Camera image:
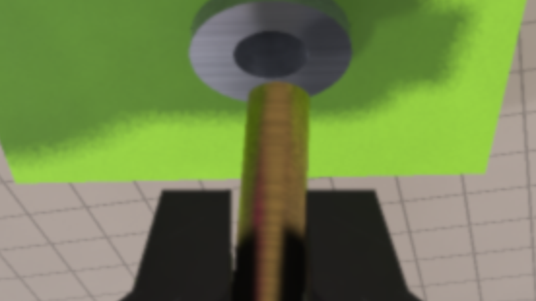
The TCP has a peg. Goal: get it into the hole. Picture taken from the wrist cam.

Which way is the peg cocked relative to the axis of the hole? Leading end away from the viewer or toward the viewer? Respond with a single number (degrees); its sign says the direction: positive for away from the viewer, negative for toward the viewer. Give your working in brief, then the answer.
Leading end at [278, 100]
20 mm back along its center line: [271, 227]
If it were straight, that would be at [281, 224]
The difference has a component of 3.5 px away from the viewer
At about 3.91 px/mm, that's 3.5 / 3.91 = 0.9 mm
Its rear end leans asin(0.9 / 20) = 3° that way, so its leading end points toward the viewer
Final answer: -3
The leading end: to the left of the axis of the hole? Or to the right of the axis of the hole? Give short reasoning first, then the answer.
Leading end at [278, 100], hole at [270, 55]
Gap along the axis ≈ 8.2 mm
Pushed straight in, it lands at [277, 55]
Its miss has a component of 7.0 px to the right
Scale that way ≈ 6.72 px/mm
Offset = 7.0 / 6.72 = 1.0 mm
Final answer: Right
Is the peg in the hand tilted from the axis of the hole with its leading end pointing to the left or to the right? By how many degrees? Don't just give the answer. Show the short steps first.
Leading end at [278, 100]
20 mm back along its center line: [271, 227]
If it were straight, that would be at [281, 224]
The difference has a component of 9.9 px to the left
At about 7.68 px/mm, that's 9.9 / 7.68 = 1.3 mm
Its rear end leans asin(1.3 / 20) = 4° that way, so its leading end points to the right
Final answer: 4 deg right
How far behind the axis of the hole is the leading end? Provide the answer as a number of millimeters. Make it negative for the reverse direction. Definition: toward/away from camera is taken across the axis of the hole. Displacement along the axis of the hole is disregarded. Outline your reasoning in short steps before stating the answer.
Leading end at [278, 100], hole at [270, 55]
Gap along the axis ≈ 8.2 mm
Pushed straight in, it lands at [277, 55]
Its miss has a component of 0.3 px away from the viewer
Scale that way ≈ 4.25 px/mm
Offset = 0.3 / 4.25 = 0.1 mm
Final answer: 0.1
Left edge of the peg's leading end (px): [247, 98]
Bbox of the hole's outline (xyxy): [233, 31, 308, 78]
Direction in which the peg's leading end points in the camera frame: [0.06, -0.76, 0.65]
